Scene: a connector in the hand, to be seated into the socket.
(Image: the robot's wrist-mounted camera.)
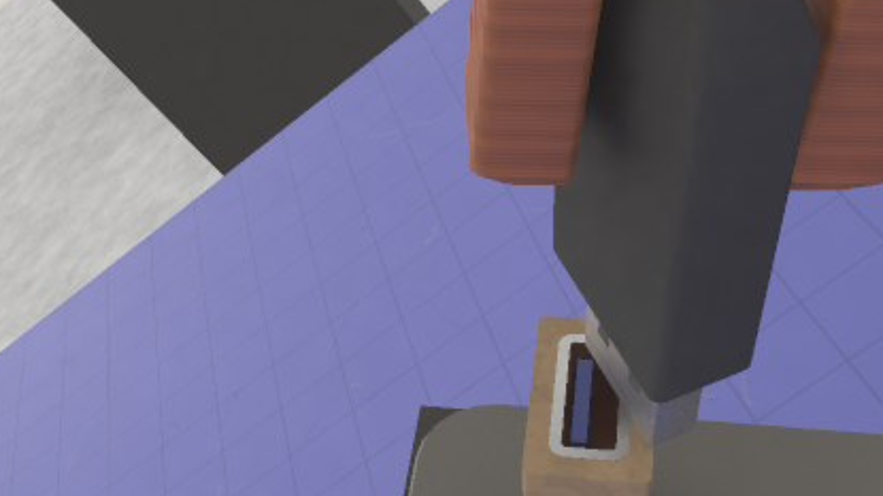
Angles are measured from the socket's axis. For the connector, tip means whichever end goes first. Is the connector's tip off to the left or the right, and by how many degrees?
The left, 2°
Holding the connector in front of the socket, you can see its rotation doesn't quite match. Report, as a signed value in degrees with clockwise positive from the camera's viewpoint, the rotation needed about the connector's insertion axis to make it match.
+31 degrees
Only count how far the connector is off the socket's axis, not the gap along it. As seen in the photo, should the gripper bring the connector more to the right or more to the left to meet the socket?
It should bring it more to the left.
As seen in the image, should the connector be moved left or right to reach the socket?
Left
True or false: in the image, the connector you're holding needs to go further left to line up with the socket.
True
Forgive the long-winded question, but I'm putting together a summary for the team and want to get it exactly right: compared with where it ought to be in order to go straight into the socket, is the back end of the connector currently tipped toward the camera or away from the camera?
Toward
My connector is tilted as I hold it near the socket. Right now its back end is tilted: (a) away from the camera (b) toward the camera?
b
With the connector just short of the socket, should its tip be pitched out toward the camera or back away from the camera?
Out toward the camera
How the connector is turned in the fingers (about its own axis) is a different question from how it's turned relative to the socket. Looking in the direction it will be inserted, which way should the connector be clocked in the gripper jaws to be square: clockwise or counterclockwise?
Clockwise
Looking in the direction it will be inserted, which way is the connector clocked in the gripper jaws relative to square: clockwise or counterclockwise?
Counterclockwise
